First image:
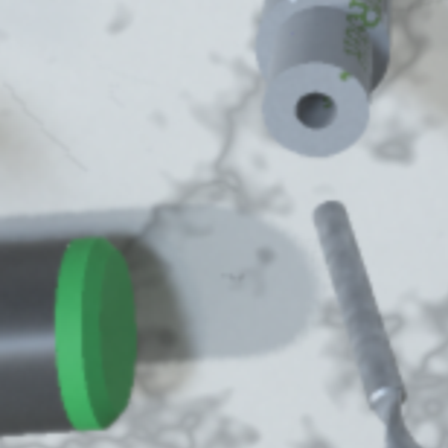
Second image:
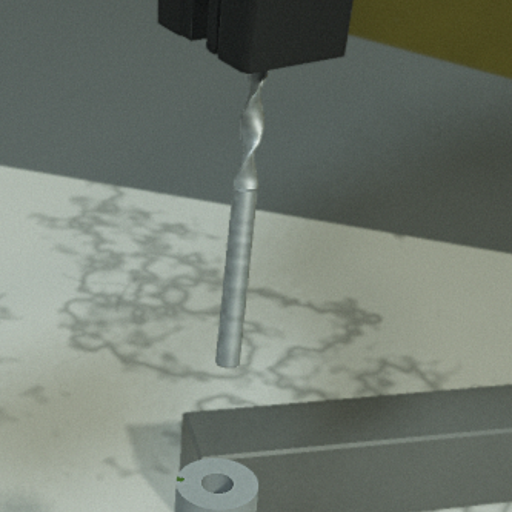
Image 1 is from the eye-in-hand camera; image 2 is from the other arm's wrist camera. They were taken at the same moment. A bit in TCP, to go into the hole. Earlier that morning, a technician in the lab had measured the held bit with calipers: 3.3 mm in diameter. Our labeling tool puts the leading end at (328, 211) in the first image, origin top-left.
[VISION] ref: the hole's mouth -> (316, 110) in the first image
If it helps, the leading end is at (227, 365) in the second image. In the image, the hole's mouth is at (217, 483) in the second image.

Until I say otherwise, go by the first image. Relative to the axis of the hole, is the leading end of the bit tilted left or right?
left
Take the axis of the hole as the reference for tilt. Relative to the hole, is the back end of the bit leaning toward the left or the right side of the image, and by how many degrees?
Toward the right side, 16 degrees
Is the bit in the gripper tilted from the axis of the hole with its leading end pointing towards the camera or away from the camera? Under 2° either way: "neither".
towards
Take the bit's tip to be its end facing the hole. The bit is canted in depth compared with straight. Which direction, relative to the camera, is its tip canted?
Toward the camera
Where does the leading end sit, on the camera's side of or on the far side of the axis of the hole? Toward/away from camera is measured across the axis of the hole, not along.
far side
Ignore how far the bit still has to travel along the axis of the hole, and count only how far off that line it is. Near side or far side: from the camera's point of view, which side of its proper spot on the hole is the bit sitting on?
Far side
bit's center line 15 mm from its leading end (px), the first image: (364, 325)
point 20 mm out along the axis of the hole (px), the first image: (304, 212)
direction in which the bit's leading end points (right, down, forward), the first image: [-0.28, -0.60, 0.75]
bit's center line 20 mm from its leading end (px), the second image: (242, 217)
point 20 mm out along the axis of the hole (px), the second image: (226, 359)
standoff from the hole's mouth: 17.4 mm
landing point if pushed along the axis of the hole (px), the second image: (219, 471)
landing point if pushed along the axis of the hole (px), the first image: (335, 123)
